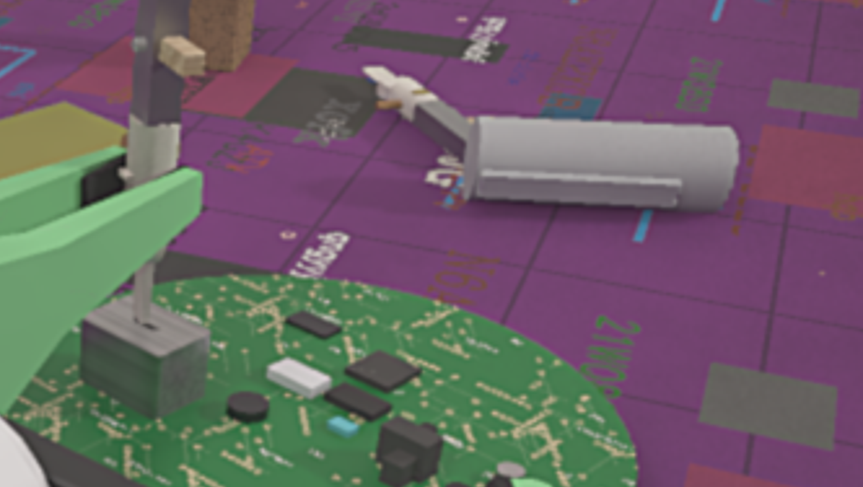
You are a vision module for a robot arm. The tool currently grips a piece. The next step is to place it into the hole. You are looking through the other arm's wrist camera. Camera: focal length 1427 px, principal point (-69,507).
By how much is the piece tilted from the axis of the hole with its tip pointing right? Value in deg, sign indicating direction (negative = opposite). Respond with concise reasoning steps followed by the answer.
Tip at (139,319)
50 mm back along its center line: (161,33)
If it were straight, that would be at (158,35)
The difference has a component of 3.1 px right
At about 6.42 px/mm, that's 3.1 / 6.42 = 0.5 mm
Its top leans asin(0.5 / 50) = 1° that way, so its tip points left
=> -1
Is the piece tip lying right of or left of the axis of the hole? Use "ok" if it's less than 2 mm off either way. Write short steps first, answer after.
Tip at (139,319), hole at (145,324)
Gap along the axis ≈ 1.6 mm
Pushed straight in, it lands at (138,327)
Its miss has a component of 6.6 px left
Scale that way ≈ 5.66 px/mm
Offset = 6.6 / 5.66 = 1.2 mm
=> ok
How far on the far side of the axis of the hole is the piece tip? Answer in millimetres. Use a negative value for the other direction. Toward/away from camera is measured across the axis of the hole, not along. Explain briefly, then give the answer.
Tip at (139,319), hole at (145,324)
Gap along the axis ≈ 1.6 mm
Pushed straight in, it lands at (138,327)
Its miss has a component of 3.4 px toward the camera
Scale that way ≈ 2.65 px/mm
Offset = 3.4 / 2.65 = 1.3 mm
=> -1.3
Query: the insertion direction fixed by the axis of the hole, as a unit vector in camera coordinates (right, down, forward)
[0.02, 0.82, 0.58]
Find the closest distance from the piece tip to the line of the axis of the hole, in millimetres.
1.7 mm
